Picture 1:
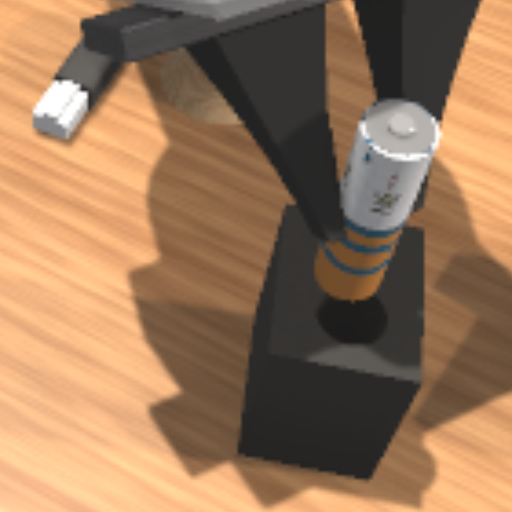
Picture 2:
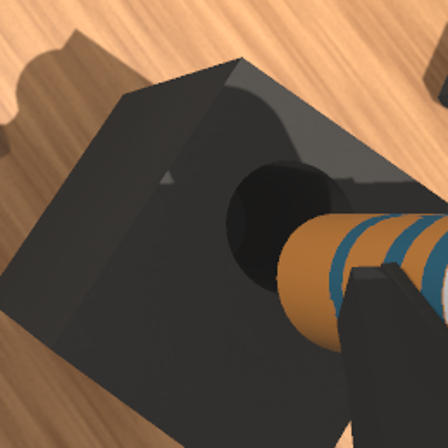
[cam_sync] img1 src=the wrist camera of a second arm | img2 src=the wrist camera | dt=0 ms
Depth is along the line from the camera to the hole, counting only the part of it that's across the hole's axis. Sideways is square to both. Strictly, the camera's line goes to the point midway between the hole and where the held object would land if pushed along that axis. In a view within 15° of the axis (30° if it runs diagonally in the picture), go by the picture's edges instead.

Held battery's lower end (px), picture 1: (346, 273)
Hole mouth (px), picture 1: (351, 315)
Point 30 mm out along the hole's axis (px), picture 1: (384, 235)
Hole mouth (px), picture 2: (291, 227)
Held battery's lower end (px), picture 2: (339, 281)
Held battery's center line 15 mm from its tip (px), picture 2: (428, 293)
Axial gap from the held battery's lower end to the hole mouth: 10 mm
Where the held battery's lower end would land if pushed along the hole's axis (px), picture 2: (297, 273)
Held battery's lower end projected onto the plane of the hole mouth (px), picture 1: (337, 297)
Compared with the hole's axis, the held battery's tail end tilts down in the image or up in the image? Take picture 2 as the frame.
Up
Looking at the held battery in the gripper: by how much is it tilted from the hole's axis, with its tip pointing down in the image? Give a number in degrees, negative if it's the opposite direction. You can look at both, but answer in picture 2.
2.0
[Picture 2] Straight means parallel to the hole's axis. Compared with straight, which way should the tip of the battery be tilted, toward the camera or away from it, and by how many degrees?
Away from the camera, 2.0°
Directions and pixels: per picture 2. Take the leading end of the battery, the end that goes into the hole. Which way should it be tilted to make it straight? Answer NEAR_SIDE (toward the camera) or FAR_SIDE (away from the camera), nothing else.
FAR_SIDE
